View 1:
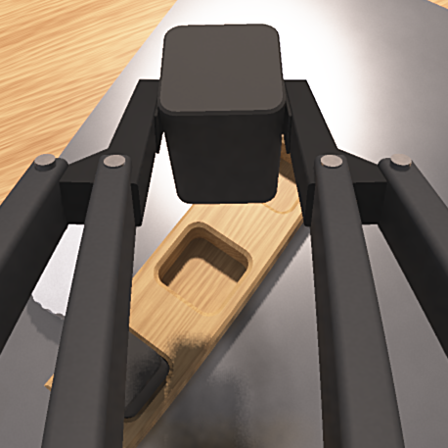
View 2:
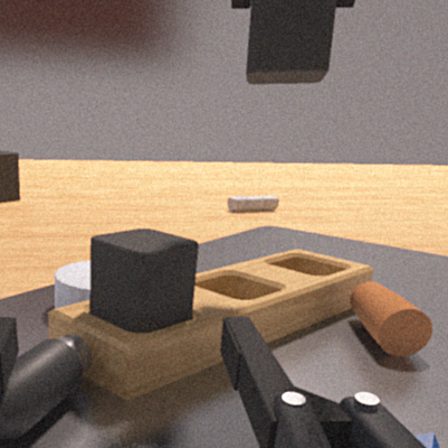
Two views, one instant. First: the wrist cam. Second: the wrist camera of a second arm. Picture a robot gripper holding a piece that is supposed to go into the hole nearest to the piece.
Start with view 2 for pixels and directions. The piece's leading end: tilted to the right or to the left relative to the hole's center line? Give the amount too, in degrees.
Right, 2°
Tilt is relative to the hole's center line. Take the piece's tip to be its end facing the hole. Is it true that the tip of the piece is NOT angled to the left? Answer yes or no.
yes
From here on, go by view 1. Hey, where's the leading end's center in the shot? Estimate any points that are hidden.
[226, 161]
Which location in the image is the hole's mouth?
[203, 267]
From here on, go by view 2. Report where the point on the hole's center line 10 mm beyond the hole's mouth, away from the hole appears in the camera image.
[238, 263]
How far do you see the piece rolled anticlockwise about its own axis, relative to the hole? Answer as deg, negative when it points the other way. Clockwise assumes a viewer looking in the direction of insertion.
35
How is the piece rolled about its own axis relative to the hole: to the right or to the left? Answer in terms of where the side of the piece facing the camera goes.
Right
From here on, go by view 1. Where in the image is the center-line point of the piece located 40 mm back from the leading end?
[222, 82]
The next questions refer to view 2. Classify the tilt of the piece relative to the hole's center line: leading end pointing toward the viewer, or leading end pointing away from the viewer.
Toward
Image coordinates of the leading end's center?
[285, 78]
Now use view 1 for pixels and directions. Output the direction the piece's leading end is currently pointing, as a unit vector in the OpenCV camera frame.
[0.03, 0.63, 0.78]
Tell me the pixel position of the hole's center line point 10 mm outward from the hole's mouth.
[202, 262]
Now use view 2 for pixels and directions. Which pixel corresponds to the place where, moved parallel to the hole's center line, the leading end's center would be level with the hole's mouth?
[257, 278]
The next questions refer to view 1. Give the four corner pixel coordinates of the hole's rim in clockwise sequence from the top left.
[195, 221], [253, 259], [211, 317], [152, 275]
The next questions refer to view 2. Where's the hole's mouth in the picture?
[236, 283]
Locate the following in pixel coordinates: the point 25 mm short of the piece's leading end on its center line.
[291, 11]
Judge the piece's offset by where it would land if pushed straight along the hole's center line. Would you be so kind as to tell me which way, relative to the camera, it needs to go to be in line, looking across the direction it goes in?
Toward the camera
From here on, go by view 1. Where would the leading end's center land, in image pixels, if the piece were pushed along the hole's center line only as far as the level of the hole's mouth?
[224, 244]
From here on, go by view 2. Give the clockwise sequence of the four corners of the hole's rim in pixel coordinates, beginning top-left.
[185, 281], [230, 269], [287, 286], [243, 300]
